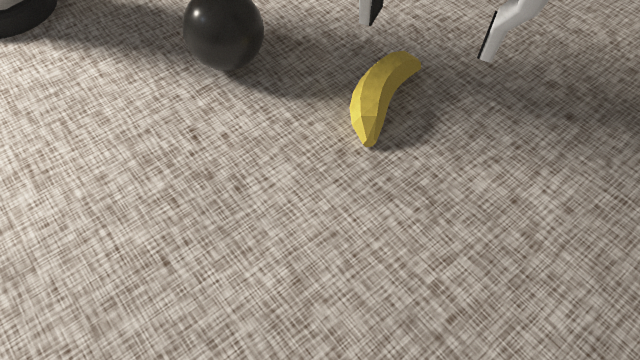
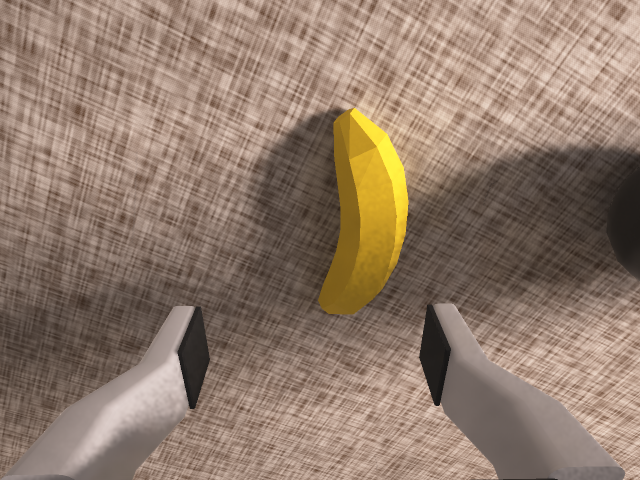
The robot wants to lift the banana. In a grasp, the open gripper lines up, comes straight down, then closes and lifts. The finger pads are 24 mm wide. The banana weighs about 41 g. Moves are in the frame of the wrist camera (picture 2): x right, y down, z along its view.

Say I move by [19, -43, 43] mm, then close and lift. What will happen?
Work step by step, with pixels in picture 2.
Open fingertips: [274, 216] and [440, 215]
Their height above the table: 8 mm
Way in: clear.
The fingers overlap it by 17 mm from their tips.
Width at the pads: 30 mm
Once gripped, the pads press on it head-on.
Weight: about 41 g
Center of mass: [364, 230], 7 mm horizontally from the middle of where it's gripped
The pads can hold that.
Answer: It's held firmly, and lifts cleanly.
